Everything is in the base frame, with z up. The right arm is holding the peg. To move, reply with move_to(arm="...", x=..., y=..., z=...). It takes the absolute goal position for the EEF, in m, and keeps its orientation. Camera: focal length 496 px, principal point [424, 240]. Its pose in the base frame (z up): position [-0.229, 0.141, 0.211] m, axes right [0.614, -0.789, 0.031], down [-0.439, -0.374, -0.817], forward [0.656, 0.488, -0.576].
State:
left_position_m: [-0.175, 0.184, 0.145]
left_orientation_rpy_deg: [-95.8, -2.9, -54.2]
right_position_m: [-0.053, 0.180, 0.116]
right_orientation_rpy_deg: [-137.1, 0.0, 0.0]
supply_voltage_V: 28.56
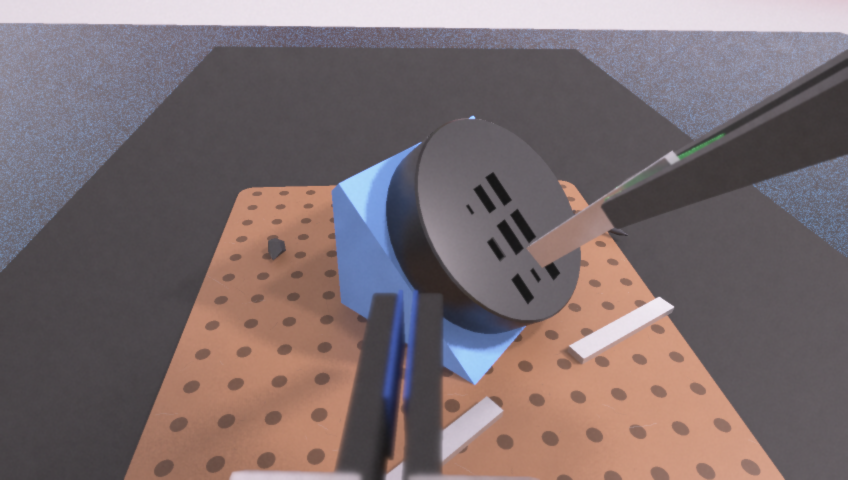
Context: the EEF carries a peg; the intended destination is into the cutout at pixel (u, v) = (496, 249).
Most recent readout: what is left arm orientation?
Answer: [-95.8, -2.9, -54.2]
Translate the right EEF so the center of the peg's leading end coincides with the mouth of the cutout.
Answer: move_to(arm="right", x=-0.030, y=0.214, z=0.090)
